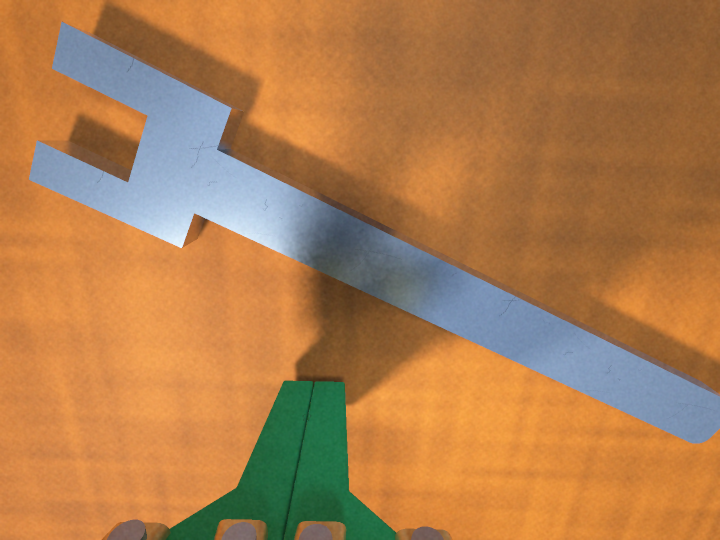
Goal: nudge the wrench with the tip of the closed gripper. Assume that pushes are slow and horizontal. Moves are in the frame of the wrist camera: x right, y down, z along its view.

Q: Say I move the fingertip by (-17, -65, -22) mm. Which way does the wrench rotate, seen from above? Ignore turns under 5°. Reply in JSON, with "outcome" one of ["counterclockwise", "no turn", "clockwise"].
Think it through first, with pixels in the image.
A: The push goes from (314, 402) to (209, 90).
In the image, it goes mostly up.
The center of mass is at (396, 267).
The push's line passes left of the center of mass.
Pushing up, left of the center of mass, turns it clockwise.
Answer: {"outcome": "clockwise"}
